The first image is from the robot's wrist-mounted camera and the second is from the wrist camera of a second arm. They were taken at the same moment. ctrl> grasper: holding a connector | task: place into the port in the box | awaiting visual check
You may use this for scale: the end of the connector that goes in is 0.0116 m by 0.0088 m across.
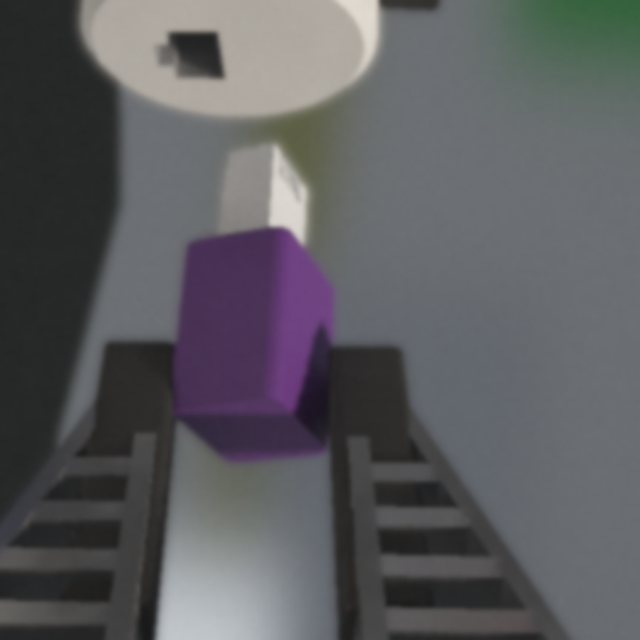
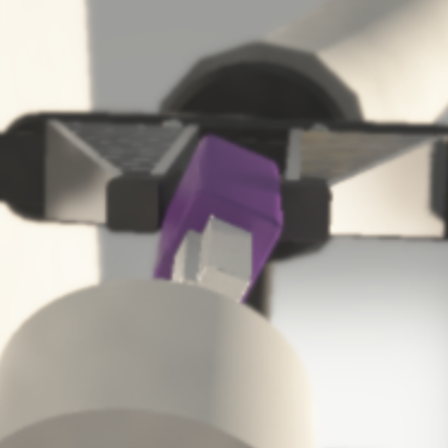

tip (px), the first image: (268, 169)
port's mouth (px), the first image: (196, 55)
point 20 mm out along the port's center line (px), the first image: (185, 180)
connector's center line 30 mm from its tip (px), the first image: (255, 372)
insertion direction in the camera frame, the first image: [0.04, -0.88, 0.47]
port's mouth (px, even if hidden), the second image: (118, 387)
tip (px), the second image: (211, 305)
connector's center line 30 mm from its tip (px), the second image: (219, 212)
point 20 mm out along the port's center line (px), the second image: (134, 295)
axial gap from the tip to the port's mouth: 17 mm
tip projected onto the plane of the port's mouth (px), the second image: (204, 386)
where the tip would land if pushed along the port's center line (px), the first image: (274, 61)
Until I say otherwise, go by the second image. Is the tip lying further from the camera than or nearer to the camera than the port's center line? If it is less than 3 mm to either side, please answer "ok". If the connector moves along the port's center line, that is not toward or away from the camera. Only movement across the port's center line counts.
ok
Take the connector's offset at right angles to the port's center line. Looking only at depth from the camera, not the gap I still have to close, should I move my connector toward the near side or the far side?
Toward the far side.
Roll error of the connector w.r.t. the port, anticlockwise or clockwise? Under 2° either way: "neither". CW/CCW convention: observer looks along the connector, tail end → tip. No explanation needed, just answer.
anticlockwise
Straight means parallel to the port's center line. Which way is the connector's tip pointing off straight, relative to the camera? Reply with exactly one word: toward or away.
toward
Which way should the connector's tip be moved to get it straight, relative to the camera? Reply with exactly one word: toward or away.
away
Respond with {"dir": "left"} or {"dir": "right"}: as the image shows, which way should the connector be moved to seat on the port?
{"dir": "left"}
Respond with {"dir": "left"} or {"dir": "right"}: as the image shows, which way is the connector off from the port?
{"dir": "right"}
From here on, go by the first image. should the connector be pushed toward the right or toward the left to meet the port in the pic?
toward the left
